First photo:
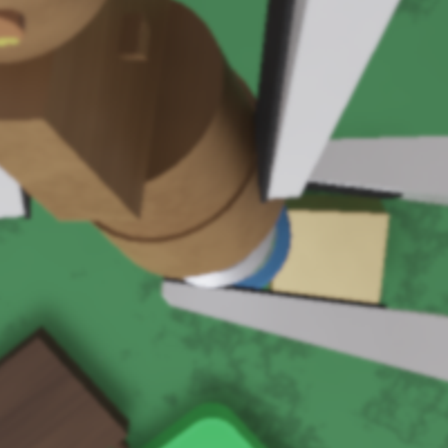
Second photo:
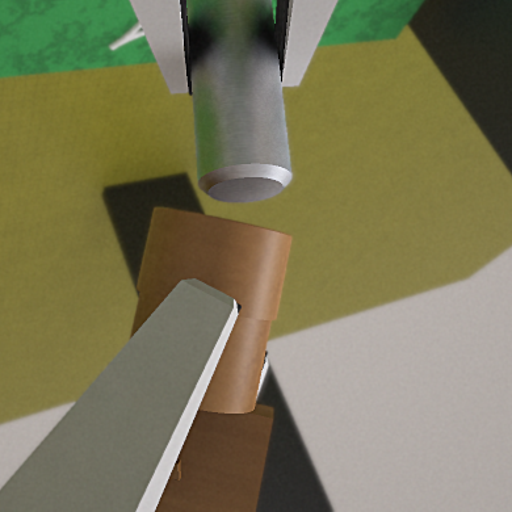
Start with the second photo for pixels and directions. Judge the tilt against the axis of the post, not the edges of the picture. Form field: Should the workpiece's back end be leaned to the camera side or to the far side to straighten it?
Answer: The back end should be leaned 14.0° to the camera side.

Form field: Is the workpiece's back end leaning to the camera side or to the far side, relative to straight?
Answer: The back end leans 14.0° to the far side.

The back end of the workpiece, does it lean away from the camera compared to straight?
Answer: Yes

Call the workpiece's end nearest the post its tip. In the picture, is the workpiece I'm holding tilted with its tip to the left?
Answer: No

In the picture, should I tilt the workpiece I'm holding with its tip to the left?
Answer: Yes

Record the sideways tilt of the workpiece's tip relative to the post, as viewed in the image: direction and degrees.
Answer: Right, 16.2°

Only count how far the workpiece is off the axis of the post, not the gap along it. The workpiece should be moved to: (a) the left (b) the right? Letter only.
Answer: b

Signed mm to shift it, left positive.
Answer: -5.1 mm

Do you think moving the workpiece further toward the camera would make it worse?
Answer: No

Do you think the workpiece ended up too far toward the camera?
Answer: No
